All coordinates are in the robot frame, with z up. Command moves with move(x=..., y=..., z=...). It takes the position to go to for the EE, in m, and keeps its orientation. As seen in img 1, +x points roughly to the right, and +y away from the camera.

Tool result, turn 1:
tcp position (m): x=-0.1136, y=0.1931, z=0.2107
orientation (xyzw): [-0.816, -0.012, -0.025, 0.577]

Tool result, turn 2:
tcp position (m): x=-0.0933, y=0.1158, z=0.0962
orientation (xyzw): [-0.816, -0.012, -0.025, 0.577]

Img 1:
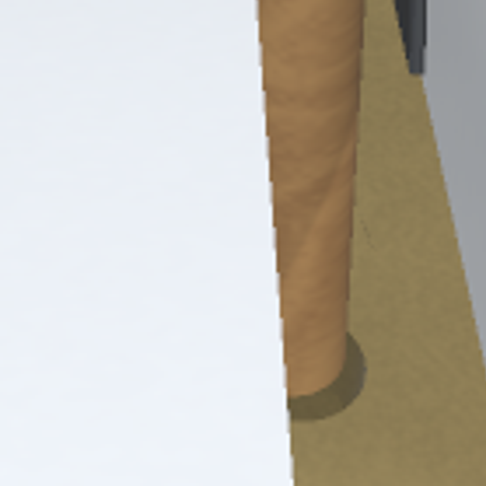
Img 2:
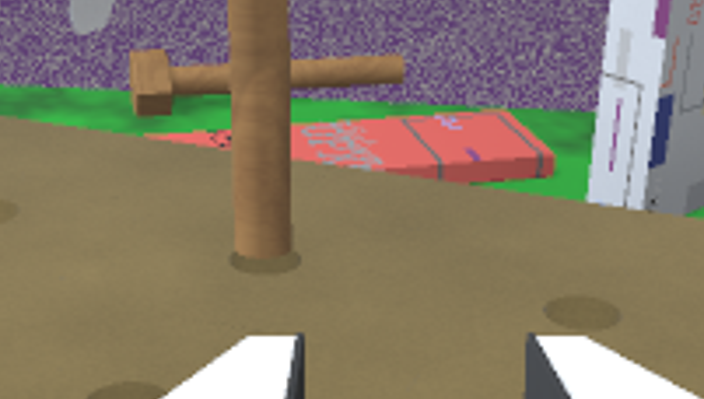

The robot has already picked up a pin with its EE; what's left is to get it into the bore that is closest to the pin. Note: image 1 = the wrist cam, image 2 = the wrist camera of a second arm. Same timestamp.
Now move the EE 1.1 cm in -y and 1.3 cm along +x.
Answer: move(x=-0.0803, y=0.1048, z=0.0962)

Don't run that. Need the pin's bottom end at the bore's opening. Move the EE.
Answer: move(x=-0.0928, y=0.1160, z=0.0946)

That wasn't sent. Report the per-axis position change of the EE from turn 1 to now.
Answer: x=0.0203, y=-0.0773, z=-0.1145
